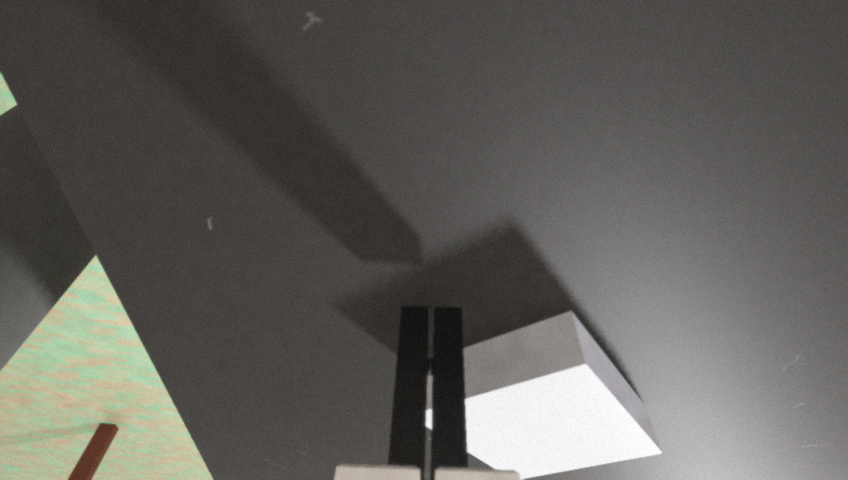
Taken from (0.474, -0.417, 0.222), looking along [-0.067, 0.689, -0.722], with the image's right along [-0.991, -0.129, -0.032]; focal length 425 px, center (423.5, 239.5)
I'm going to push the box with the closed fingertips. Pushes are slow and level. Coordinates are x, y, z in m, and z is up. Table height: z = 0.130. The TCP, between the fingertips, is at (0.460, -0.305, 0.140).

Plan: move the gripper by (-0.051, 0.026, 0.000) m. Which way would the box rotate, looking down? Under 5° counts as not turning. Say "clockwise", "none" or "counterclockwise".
clockwise
